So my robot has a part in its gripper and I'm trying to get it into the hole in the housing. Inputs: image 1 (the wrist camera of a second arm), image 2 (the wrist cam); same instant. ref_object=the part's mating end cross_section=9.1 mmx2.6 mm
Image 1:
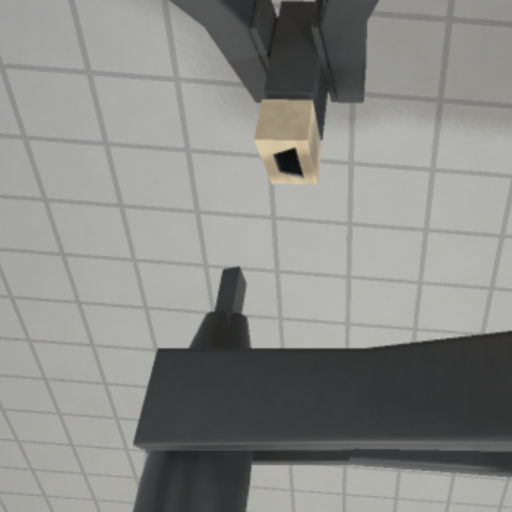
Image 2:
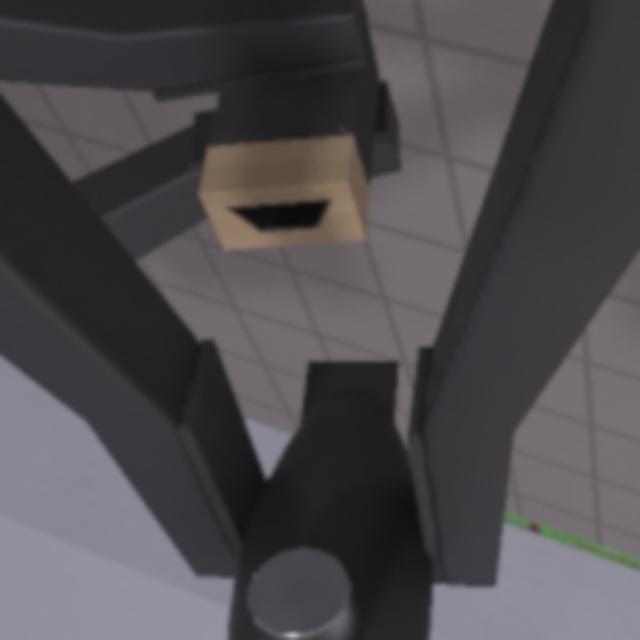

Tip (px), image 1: (234, 274)
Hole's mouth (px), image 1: (288, 163)
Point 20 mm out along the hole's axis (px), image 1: (267, 300)
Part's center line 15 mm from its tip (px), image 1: (213, 392)
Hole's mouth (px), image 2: (284, 217)
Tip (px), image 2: (355, 368)
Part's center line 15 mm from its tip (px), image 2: (343, 493)
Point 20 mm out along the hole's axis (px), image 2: (262, 369)
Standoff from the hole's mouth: 0.0148 m
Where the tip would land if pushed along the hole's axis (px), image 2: (365, 260)
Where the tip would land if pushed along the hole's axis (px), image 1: (252, 181)

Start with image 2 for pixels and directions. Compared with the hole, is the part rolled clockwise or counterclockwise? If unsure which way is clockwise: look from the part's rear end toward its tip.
Clockwise

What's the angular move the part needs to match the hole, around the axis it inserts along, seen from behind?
5 degrees counterclockwise

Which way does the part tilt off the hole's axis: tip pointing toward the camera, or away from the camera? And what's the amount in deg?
0°

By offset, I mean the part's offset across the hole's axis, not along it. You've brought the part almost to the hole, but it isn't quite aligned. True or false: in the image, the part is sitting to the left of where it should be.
False

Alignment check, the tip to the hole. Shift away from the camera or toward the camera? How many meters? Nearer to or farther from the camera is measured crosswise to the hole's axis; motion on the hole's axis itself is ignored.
0.0042 m toward

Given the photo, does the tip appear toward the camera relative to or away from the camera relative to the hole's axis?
Away

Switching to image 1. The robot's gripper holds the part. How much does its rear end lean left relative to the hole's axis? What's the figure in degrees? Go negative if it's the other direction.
0
